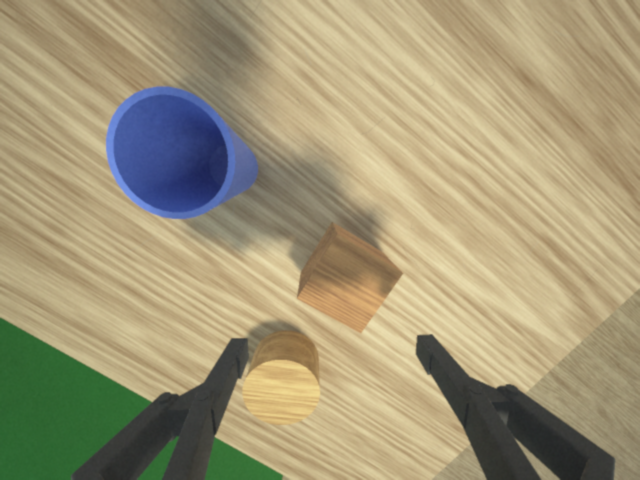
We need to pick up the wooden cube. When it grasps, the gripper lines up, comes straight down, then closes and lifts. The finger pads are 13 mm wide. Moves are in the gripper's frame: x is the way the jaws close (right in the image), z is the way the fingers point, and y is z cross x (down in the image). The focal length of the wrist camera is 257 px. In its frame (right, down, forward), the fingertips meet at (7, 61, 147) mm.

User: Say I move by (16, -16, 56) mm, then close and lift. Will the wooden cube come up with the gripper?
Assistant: Yes.

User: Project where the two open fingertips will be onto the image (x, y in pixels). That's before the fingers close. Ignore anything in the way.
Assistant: (286, 283) and (410, 281)

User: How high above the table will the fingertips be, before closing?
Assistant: 49 mm
